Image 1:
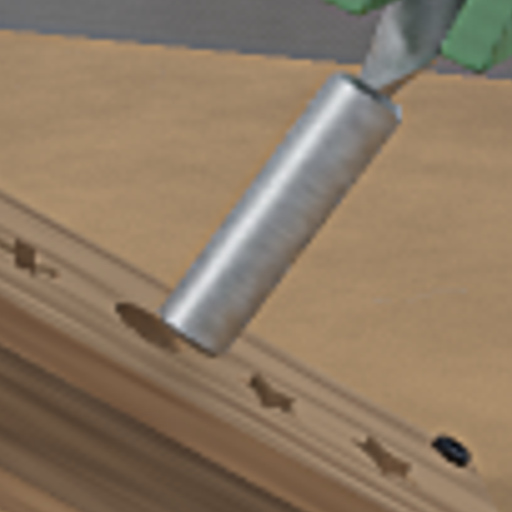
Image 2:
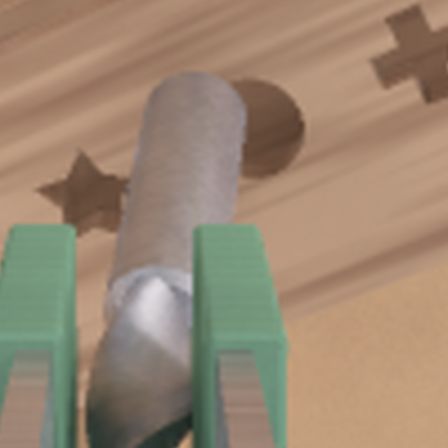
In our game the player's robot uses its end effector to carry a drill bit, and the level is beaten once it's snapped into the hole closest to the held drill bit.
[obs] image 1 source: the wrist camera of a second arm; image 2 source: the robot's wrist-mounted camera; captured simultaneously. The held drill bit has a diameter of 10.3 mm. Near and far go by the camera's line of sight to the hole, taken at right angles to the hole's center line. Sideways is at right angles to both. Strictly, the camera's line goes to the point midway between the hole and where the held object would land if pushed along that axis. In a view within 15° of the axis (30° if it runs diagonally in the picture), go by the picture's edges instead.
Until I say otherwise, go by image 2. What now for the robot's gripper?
Tilt the drill bit's rear end 3° left and 8° closer to the camera, pivoting on its leading end. Shift the drill bit 6 mm right and 1 mm farther from the camera. Then push it straight in.
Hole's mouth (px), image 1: (150, 327)
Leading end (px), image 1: (186, 338)
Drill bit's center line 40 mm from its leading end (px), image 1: (392, 63)
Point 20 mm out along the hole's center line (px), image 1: (241, 200)
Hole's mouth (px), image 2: (251, 129)
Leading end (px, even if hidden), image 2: (195, 111)
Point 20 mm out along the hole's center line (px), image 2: (232, 208)
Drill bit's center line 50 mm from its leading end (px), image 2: (143, 420)
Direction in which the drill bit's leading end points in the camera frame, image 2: [0.11, -0.60, 0.79]
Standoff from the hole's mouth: 3 mm
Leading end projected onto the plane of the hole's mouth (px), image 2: (198, 101)
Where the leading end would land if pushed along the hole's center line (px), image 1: (175, 354)

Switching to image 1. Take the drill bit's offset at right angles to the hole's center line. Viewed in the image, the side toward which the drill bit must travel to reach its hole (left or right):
Left

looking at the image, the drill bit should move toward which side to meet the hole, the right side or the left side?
the left side
